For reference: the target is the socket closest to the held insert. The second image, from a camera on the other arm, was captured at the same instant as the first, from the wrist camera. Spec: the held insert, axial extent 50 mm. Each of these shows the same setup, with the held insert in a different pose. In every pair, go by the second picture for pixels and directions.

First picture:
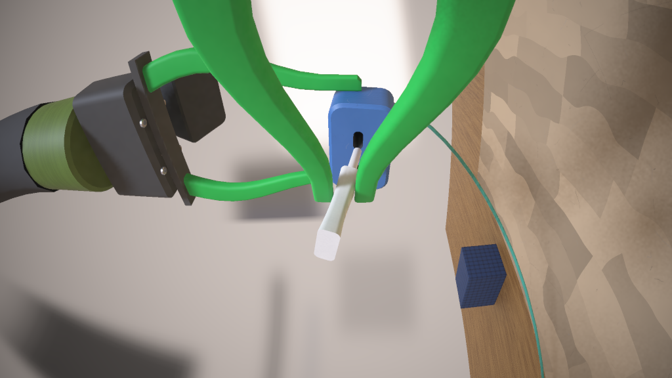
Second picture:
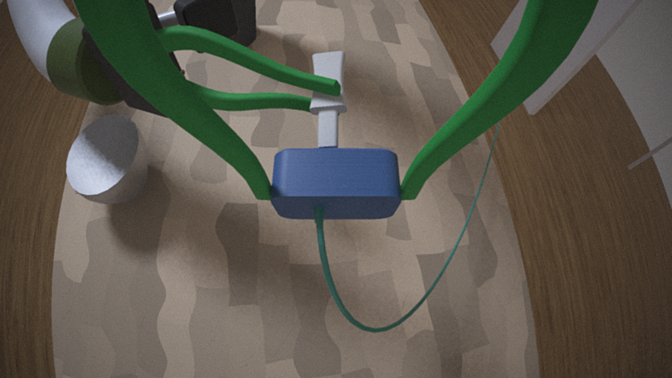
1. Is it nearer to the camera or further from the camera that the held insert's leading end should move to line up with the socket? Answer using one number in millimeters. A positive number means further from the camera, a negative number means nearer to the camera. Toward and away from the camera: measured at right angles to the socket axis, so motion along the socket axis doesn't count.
0.3
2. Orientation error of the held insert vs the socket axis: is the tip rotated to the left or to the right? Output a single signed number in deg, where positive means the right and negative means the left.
0
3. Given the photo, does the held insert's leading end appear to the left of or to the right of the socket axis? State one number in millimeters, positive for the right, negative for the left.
3.1
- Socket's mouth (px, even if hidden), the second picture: (320, 162)
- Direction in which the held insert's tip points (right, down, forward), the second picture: [0.00, 0.97, -0.25]
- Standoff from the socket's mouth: 7.0 mm

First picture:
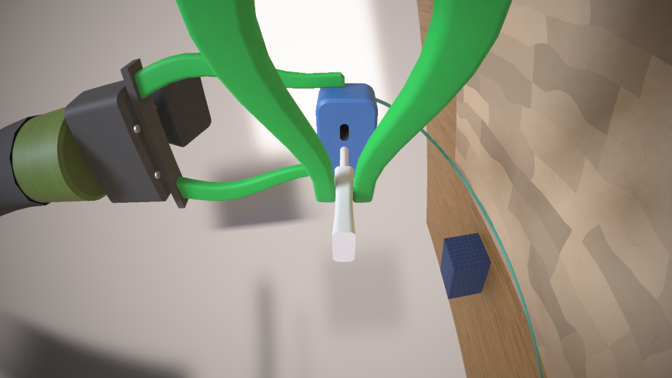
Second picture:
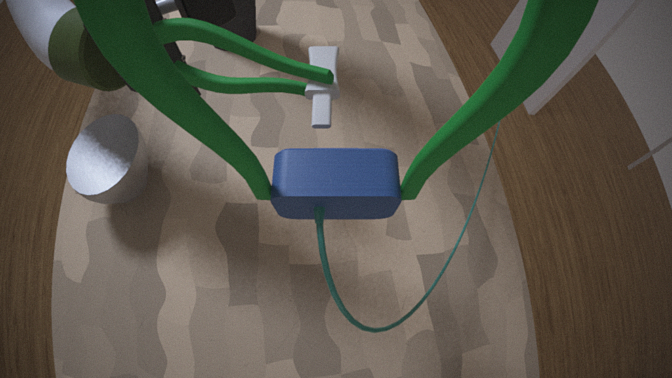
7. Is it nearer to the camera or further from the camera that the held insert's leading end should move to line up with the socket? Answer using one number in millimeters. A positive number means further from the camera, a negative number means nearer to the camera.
0.0
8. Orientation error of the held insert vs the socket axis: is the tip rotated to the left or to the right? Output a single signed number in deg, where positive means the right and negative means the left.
0
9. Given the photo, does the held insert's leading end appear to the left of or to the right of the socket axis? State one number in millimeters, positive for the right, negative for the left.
0.0
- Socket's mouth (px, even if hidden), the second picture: (320, 162)
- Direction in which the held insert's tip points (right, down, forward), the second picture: [0.00, 0.93, -0.37]
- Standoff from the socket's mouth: 18.0 mm

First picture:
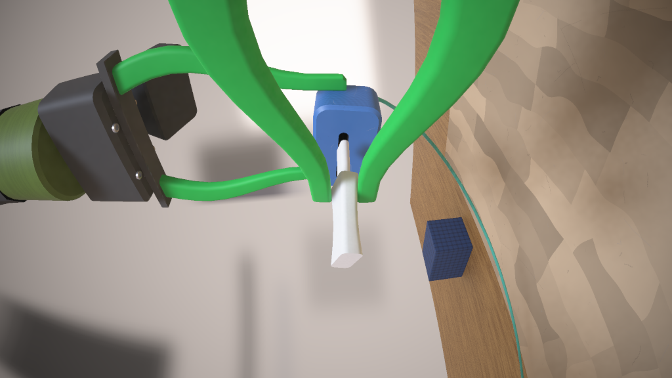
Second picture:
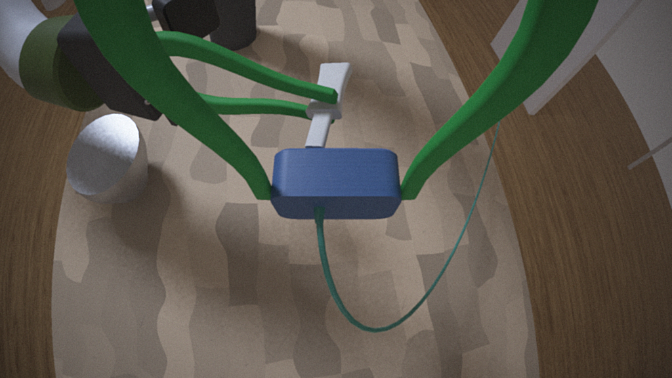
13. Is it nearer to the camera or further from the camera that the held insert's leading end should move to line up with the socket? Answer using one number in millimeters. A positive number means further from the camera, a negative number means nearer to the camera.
0.2
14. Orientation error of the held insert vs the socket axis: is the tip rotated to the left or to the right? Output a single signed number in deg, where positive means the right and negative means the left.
-11
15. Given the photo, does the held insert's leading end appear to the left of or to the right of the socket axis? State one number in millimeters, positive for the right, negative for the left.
-2.7
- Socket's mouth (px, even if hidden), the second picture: (320, 162)
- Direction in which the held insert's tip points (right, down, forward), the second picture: [-0.19, 0.90, -0.39]
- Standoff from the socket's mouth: 6.7 mm

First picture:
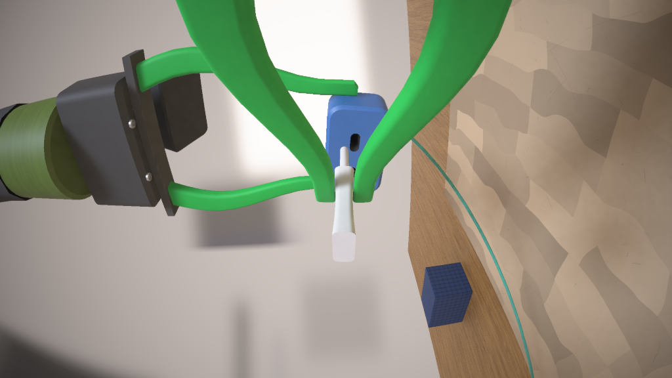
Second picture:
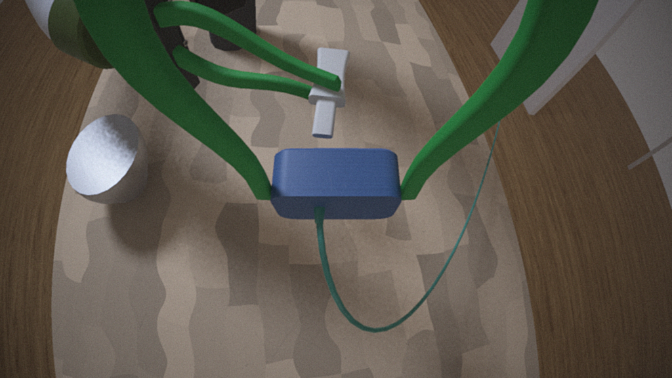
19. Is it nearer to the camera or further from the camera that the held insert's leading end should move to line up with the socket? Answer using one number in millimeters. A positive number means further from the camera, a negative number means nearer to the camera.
5.1
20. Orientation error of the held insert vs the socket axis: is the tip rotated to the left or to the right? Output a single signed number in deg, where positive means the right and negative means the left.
-5
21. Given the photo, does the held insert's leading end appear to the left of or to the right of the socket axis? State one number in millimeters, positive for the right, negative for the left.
0.5
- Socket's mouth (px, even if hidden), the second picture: (320, 162)
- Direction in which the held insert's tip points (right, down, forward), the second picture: [-0.09, 0.93, -0.36]
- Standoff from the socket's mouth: 9.8 mm
